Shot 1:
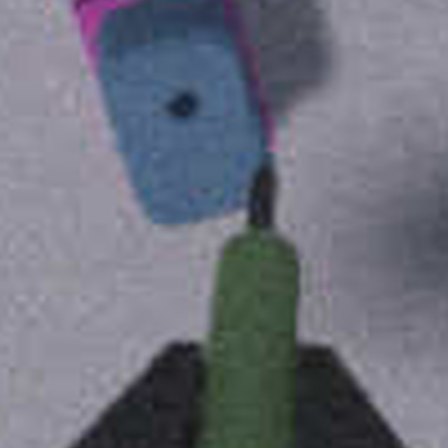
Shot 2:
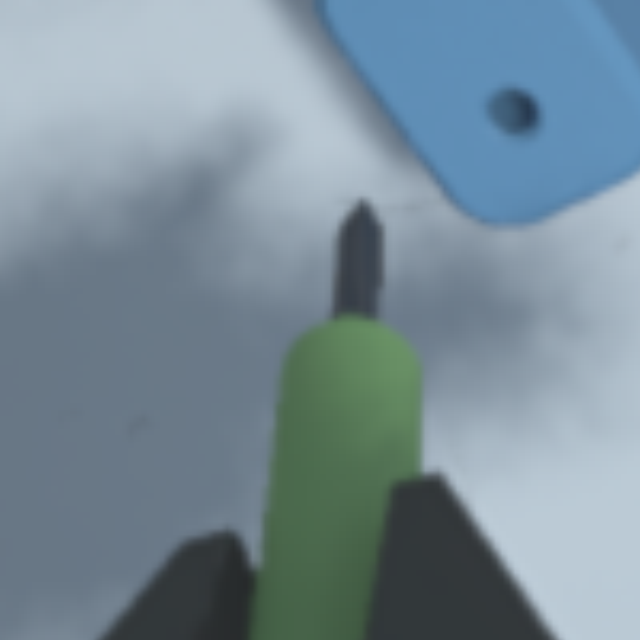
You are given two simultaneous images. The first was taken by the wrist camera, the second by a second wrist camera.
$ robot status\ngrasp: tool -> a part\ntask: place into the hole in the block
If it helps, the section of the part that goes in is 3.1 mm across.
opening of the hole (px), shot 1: (185, 106)
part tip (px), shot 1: (265, 161)
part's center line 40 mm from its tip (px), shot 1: (251, 366)
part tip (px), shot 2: (363, 200)
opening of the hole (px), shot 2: (511, 115)
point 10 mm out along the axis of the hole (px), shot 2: (490, 187)
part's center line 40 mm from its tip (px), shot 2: (340, 557)
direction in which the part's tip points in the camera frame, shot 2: [0.04, -0.38, 0.93]
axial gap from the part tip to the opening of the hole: 12.0 mm
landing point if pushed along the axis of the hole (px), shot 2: (396, 114)
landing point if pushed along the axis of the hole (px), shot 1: (250, 117)

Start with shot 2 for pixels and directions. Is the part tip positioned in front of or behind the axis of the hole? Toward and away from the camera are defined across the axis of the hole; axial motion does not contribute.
behind

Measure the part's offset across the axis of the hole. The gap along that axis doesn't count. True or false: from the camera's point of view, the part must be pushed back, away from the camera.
False

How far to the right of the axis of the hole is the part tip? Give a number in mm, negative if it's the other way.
-7.9

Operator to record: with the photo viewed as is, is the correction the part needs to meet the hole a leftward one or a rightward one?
Rightward

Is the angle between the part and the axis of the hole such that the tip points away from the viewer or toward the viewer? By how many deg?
away, 6.2°
